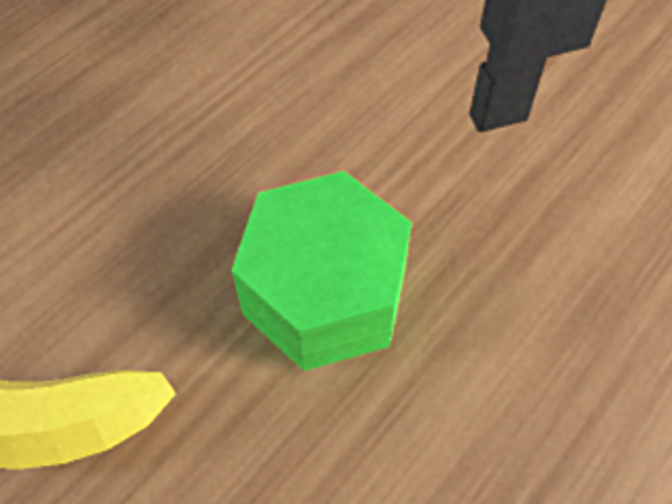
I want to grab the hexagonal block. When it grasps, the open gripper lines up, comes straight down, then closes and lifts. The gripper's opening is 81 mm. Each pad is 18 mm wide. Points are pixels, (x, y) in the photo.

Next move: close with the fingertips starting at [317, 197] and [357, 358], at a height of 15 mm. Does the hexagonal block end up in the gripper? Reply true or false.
true
